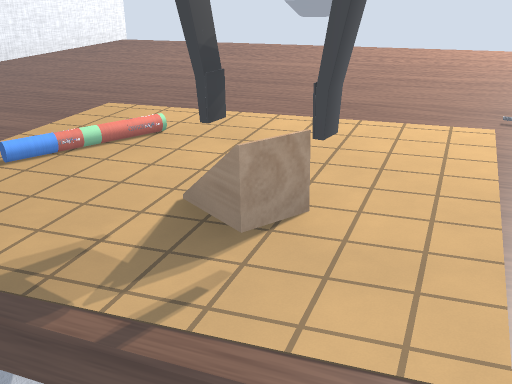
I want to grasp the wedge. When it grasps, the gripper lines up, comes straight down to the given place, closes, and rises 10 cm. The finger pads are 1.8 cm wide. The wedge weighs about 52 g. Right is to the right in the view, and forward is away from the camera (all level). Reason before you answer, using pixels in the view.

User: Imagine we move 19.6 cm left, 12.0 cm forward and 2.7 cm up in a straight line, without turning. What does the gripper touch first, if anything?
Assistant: Path of the gripper's tip: [266, 127] to [0, 56]
Height above the table: 5.2 cm to 7.9 cm
Nothing is in the way.
Answer: Nothing
